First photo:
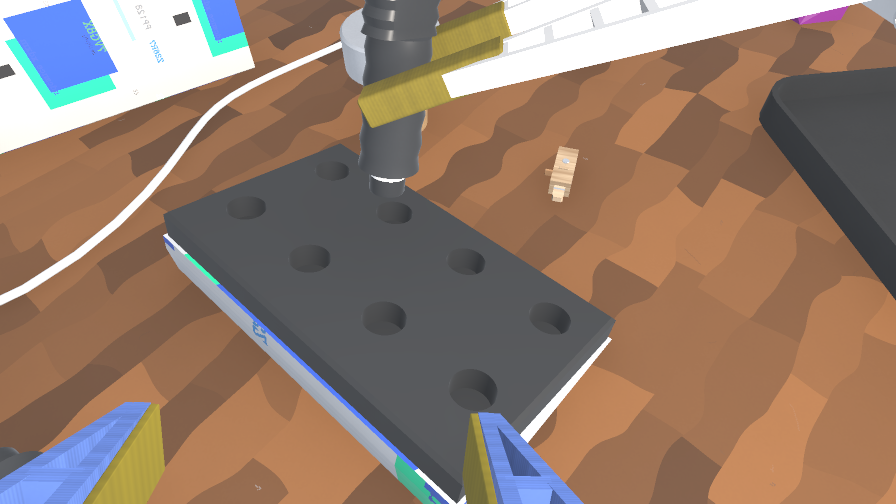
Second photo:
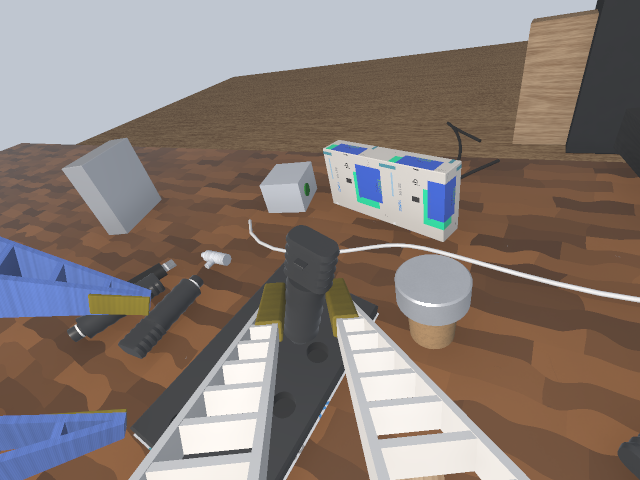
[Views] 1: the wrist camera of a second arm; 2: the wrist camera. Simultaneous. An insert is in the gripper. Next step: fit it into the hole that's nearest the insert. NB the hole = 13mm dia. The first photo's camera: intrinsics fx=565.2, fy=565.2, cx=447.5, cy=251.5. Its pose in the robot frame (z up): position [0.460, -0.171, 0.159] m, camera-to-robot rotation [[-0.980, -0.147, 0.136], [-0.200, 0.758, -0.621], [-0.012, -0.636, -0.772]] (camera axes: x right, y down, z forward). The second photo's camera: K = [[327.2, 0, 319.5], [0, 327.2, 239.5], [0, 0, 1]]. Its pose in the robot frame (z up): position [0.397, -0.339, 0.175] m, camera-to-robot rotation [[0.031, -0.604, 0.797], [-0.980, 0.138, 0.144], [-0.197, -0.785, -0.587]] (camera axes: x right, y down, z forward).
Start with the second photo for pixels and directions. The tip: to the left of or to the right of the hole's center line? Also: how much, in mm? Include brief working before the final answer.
Tip at [299, 335], hole at [317, 352]
Gap along the axis ≈ 15.9 mm
Pushed straight in, it lands at [301, 349]
Its miss has a component of 16.3 px to the left
Scale that way ≈ 1.74 px/mm
Offset = 16.3 / 1.74 = 9.4 mm
Final answer: 9.4 mm left
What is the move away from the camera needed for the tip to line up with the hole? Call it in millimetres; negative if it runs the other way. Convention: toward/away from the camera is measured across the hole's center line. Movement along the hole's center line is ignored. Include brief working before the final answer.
The second photo: tip at [299, 335], hole at [317, 352]
The first photo: tip at [386, 189], hole at [394, 212]
Let g be the gap along the axis, d the offset away from the second photo's camera, and s the offset to the right in the second photo
s ≈ -9.4 mm
In the second photo it looks 8.9 mm out along the axis: 0.46 g + 0.88 d + 0.05 s = 8.9
In the first photo it looks 7.1 mm out along the axis: 0.79 g + 0.06 d + 0.6 s = 7.1
Solving: g = 16.0 mm, d = 2.3 mm
Final answer: -2.3
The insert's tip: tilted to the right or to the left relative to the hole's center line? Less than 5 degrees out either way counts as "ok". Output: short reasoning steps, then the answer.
Tip at [299, 335]
50 mm back along its center line: [308, 274]
If it were straight, that would be at [293, 275]
The difference has a component of 14.6 px to the right
At about 2.28 px/mm, that's 14.6 / 2.28 = 6.4 mm
Its tail end leans asin(6.4 / 50) = 7° that way, so its tip points to the left
Final answer: left
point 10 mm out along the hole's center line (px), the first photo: [396, 189]
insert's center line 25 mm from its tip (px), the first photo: [392, 115]
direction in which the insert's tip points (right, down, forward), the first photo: [-0.14, 0.83, 0.55]
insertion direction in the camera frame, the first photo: [-0.13, 0.75, 0.65]
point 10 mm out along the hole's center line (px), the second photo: [317, 343]
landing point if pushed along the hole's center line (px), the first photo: [383, 227]
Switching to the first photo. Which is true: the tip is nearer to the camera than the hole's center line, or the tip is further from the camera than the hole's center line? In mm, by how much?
9.1 mm nearer
